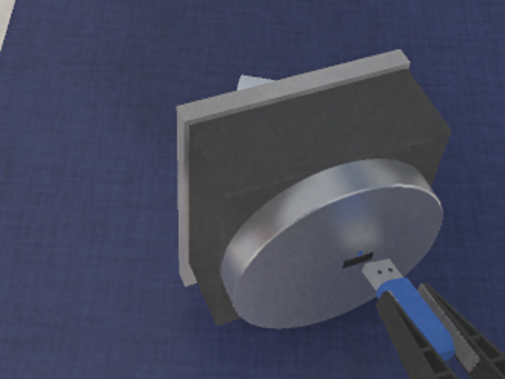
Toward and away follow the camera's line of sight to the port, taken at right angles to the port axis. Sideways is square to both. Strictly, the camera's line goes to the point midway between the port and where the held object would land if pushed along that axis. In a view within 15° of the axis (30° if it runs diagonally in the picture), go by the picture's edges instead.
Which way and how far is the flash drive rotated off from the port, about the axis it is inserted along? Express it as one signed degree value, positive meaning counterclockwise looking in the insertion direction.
-14.8°
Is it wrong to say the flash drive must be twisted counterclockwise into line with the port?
No
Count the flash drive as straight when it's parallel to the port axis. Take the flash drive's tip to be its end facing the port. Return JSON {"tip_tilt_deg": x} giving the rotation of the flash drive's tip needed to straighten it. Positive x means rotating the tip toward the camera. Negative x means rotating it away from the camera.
{"tip_tilt_deg": 3.5}
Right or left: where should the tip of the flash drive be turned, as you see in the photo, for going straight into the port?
right
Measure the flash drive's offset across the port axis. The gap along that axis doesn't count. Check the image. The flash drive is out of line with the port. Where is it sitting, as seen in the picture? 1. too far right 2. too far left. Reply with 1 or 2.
1
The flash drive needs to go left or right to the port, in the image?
Left
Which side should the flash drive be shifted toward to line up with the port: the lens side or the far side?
the lens side
